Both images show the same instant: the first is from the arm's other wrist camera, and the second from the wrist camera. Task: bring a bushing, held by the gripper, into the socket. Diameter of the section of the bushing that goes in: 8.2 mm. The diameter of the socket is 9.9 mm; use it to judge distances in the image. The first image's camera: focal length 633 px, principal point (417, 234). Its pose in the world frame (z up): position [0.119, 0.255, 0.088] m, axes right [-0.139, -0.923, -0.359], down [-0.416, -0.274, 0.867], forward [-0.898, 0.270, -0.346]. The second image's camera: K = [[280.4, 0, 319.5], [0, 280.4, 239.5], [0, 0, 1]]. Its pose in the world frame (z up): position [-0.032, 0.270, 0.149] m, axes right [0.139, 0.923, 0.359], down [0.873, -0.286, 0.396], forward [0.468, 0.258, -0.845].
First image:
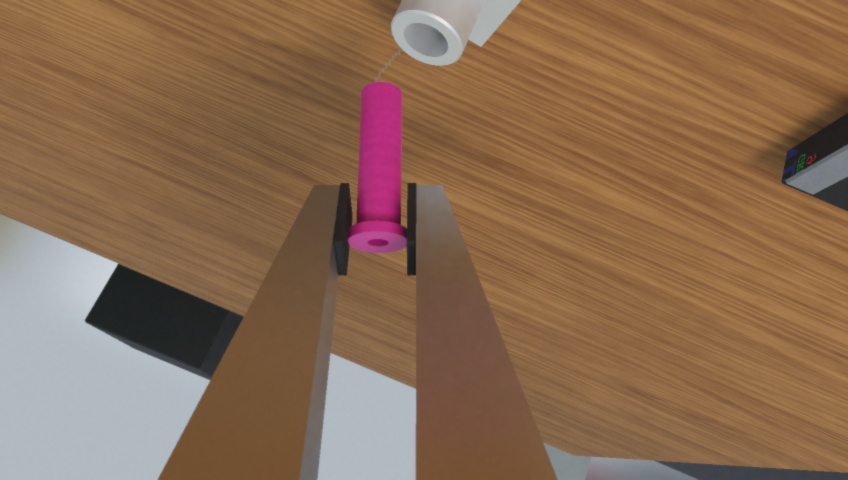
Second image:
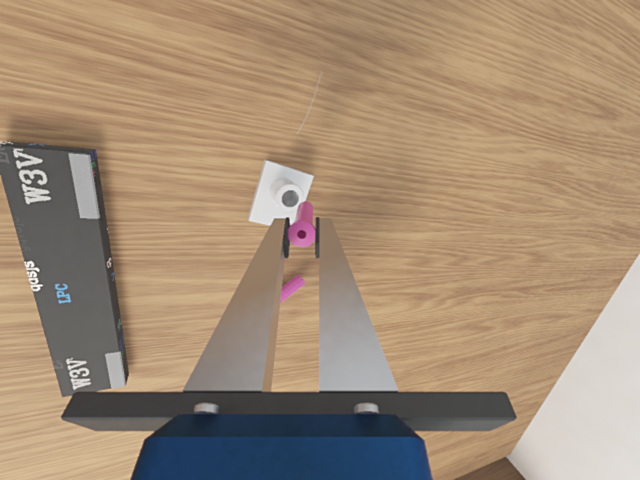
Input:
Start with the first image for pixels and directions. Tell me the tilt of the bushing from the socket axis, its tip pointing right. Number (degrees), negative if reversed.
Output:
-20

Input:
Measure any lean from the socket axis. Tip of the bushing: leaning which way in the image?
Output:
Left
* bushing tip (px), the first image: (381, 94)
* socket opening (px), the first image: (425, 40)
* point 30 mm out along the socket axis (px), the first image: (370, 159)
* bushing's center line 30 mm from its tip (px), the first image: (378, 235)
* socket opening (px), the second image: (290, 198)
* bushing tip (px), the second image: (305, 209)
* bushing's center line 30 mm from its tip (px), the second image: (302, 233)
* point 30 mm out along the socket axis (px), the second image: (308, 217)
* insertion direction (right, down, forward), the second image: [-0.36, -0.40, 0.85]
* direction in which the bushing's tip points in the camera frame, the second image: [0.00, -0.42, 0.91]
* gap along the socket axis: 16.1 mm
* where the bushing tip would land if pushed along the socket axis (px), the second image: (296, 200)
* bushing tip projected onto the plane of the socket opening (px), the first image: (411, 32)
